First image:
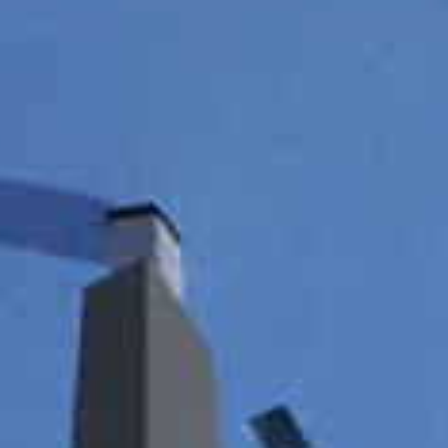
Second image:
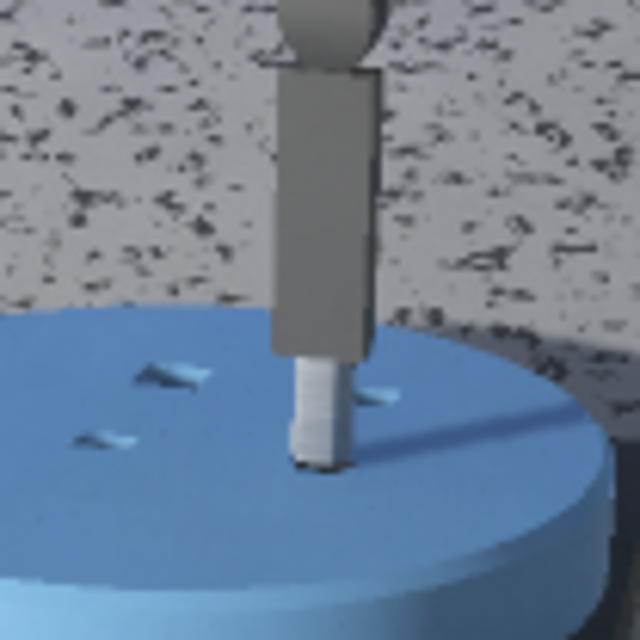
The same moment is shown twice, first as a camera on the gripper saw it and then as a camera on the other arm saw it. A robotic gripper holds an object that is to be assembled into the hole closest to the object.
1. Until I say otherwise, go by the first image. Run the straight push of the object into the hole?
Yes. It's lined up and straight, so push it straight in.
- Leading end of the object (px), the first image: (149, 242)
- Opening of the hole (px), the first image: (146, 236)
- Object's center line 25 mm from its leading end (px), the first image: (149, 431)
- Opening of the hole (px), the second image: (321, 465)
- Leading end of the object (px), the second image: (319, 458)
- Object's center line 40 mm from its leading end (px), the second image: (331, 84)
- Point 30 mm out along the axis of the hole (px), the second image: (330, 189)
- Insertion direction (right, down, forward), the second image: [-0.09, 0.94, 0.32]
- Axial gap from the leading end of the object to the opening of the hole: 1 mm
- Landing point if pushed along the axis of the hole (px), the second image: (318, 465)
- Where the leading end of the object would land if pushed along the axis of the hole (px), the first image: (149, 237)
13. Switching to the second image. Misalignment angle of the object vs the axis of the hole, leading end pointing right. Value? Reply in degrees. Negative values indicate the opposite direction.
0
